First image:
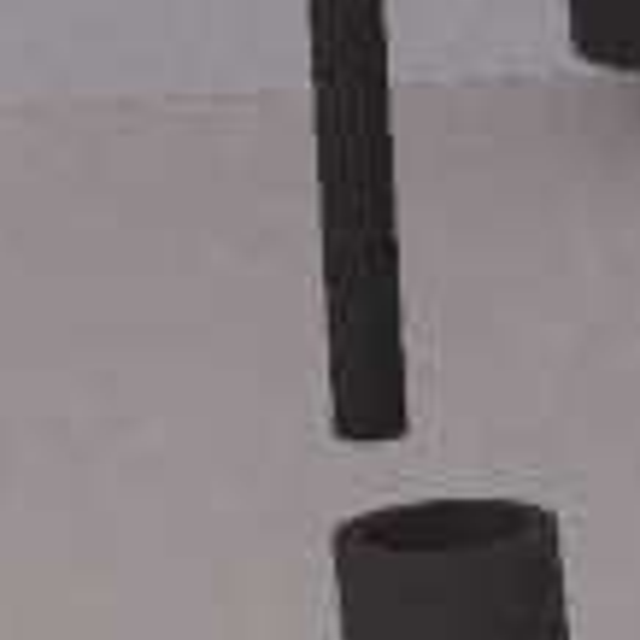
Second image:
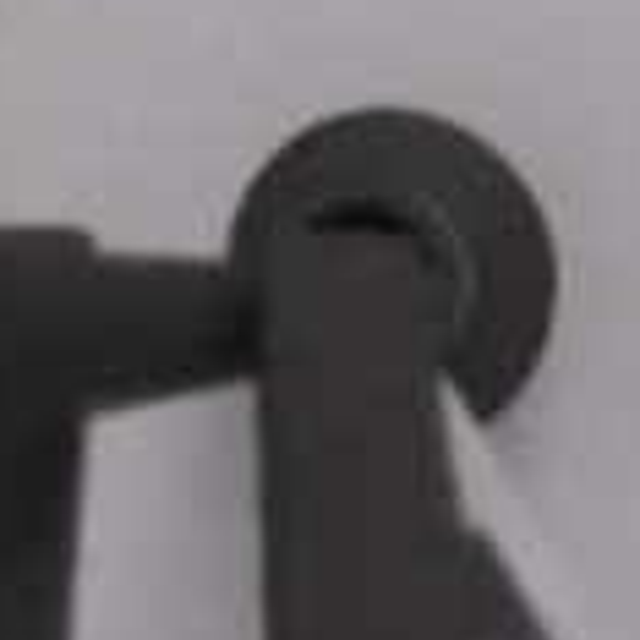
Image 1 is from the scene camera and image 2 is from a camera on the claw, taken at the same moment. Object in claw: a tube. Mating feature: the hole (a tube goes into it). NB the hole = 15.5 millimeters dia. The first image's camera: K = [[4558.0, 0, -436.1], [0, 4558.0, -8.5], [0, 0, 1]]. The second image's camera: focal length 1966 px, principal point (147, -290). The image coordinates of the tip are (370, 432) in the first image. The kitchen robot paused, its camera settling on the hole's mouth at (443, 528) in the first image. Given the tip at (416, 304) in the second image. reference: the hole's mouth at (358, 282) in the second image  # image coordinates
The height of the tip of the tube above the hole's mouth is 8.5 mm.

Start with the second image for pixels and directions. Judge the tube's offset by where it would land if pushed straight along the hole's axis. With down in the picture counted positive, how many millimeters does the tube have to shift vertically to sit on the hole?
-1.9 mm

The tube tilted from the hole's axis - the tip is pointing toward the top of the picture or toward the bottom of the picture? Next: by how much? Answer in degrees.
1 degree down

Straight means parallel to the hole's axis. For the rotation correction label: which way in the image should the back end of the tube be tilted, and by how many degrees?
Right, 3°

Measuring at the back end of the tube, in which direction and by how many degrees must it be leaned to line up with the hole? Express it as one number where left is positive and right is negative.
-3°

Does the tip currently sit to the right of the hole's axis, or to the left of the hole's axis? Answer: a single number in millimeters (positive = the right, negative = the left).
+6.3
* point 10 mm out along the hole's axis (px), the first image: (432, 420)
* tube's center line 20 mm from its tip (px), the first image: (358, 217)
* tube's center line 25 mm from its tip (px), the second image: (379, 308)
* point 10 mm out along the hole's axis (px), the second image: (348, 284)
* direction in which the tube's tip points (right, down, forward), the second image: [0.25, 0.27, 0.93]
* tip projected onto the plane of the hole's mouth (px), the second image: (422, 302)
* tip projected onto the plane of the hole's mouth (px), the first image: (380, 523)

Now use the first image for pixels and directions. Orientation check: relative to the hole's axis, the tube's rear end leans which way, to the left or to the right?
right

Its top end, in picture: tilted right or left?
right
